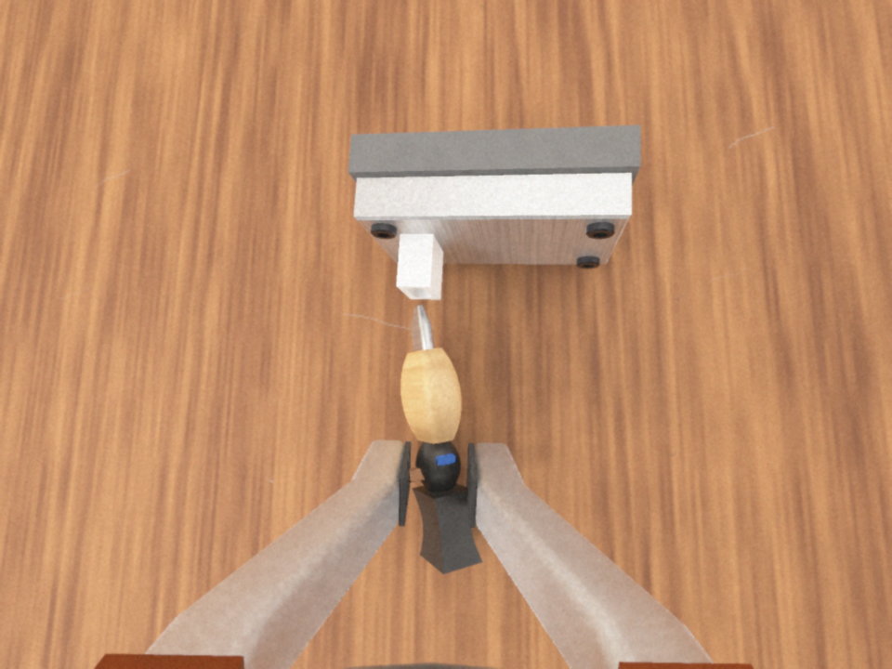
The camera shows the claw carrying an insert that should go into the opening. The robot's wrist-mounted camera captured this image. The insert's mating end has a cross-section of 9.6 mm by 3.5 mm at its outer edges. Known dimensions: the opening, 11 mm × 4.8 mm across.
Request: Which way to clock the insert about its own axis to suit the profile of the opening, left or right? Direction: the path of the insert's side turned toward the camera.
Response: Left
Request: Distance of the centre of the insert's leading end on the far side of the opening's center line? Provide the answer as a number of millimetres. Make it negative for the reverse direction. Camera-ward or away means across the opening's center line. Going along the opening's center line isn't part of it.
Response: 8.6
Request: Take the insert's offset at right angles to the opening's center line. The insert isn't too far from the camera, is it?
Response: Yes, it is.
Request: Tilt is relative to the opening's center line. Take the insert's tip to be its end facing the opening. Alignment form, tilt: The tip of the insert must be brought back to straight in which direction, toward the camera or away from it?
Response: The tip must be brought back 3° away from the camera.
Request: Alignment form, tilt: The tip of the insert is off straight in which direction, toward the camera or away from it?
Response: The tip is off straight by 3° toward the camera.
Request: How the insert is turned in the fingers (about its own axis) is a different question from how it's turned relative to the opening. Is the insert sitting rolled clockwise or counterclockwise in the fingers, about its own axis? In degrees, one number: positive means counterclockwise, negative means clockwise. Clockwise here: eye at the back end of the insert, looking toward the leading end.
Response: -22
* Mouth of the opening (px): (419, 293)
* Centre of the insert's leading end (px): (418, 306)
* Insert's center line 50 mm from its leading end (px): (442, 497)
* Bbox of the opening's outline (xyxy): [407, 288, 431, 297]
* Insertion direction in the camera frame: [0.05, -0.99, 0.15]
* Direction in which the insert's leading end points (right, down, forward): [-0.13, -0.99, 0.08]
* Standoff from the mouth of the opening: 1.7 mm
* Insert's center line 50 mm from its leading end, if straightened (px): (406, 501)
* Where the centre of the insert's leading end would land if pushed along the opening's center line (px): (418, 300)
